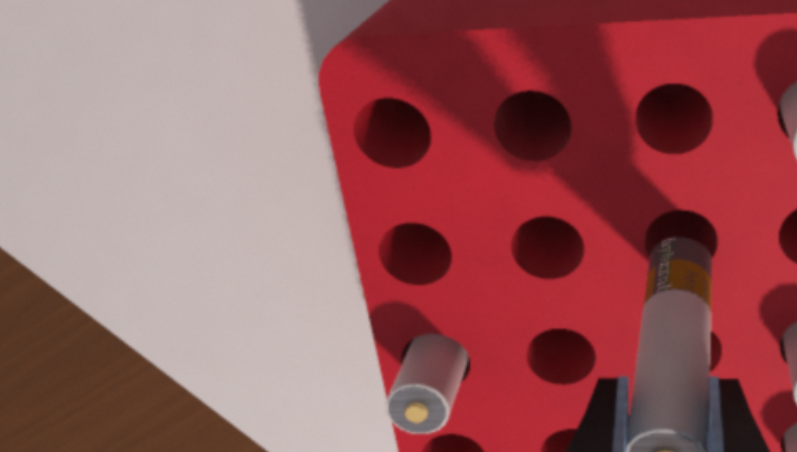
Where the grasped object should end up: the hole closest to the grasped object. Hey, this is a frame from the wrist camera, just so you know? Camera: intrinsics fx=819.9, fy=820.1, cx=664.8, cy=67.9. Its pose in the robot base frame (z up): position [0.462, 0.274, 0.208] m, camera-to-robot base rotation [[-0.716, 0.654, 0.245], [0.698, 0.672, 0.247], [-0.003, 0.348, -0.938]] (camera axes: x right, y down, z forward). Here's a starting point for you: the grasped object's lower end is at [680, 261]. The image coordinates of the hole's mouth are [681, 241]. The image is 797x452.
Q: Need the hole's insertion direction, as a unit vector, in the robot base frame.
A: [0.00, 0.00, -1.00]
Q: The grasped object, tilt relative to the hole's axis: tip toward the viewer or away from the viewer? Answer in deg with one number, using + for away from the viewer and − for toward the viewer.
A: -8
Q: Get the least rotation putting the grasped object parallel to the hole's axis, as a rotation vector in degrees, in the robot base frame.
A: [3, -8, 0]
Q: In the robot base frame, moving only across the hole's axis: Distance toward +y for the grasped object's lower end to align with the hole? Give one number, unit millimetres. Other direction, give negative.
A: -2.2
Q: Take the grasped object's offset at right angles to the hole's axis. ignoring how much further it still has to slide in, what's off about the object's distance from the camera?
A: it's too far
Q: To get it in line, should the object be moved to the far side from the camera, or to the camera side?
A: To the camera side, 3.2 mm.
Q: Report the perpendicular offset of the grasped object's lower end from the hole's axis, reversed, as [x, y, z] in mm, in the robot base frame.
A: [-2.3, -2.2, 0.0]
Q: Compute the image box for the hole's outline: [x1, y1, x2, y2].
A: [644, 209, 717, 273]
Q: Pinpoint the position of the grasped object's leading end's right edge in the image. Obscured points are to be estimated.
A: [712, 261]
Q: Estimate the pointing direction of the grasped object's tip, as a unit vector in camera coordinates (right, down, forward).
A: [0.07, -0.47, 0.88]
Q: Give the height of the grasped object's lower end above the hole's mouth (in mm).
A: 2.9
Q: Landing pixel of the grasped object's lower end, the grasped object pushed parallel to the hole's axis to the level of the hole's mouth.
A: [680, 254]
